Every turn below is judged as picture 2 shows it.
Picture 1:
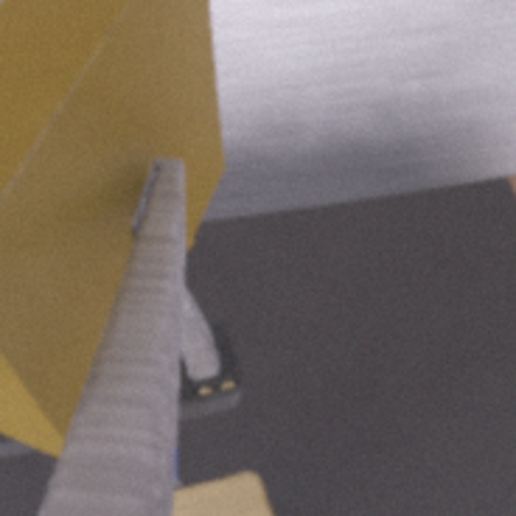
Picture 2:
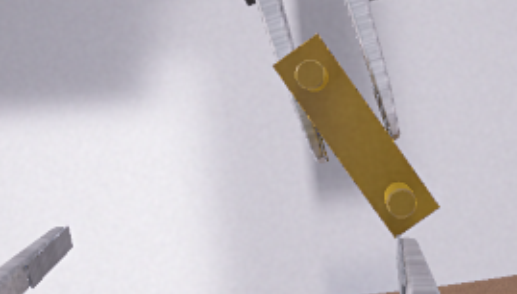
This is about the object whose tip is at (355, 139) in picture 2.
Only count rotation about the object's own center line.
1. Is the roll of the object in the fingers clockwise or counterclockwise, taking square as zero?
counterclockwise
